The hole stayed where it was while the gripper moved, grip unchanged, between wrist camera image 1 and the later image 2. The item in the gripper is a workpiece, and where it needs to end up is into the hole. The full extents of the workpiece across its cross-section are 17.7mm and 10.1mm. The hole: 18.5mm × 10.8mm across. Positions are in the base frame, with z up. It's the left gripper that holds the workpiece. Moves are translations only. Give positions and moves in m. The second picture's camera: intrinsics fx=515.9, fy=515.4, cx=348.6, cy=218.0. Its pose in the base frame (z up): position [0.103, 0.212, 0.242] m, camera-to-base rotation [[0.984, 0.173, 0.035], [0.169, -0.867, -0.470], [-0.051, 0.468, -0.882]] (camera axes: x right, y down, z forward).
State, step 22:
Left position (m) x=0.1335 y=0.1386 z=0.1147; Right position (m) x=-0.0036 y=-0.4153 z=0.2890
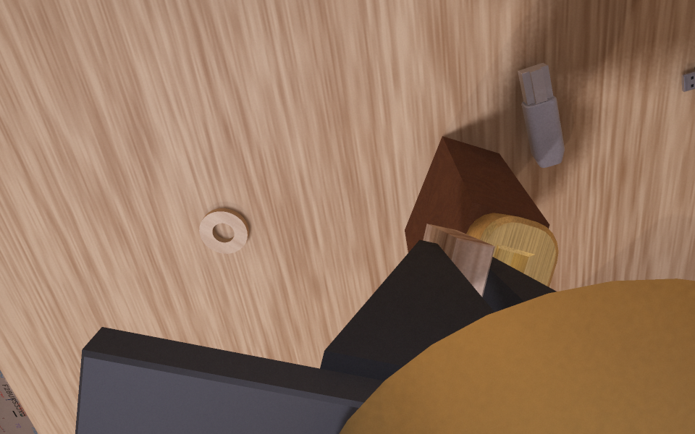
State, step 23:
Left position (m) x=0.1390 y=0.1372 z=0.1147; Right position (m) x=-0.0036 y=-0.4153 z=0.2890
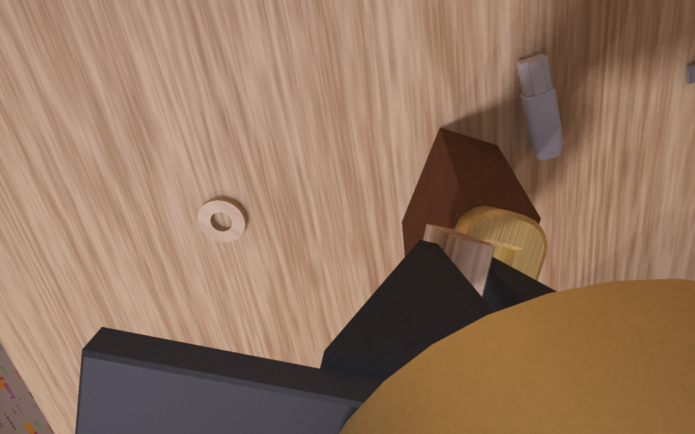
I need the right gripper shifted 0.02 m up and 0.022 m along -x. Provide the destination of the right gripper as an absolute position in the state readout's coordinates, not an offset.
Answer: x=-0.0256 y=-0.4153 z=0.3090
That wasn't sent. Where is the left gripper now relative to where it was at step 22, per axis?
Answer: x=0.0055 y=-0.0014 z=0.0000
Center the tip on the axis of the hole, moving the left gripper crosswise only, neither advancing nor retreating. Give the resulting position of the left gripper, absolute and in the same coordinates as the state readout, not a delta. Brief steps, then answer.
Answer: Now at x=0.1390 y=0.1372 z=0.1147
Move by x=0.0205 y=-0.0035 z=0.0004
x: 0.1390 + 0.0205 = 0.1595
y: 0.1372 - 0.0035 = 0.1337
z: 0.1147 + 0.0004 = 0.1151
Answer: x=0.1595 y=0.1337 z=0.1151
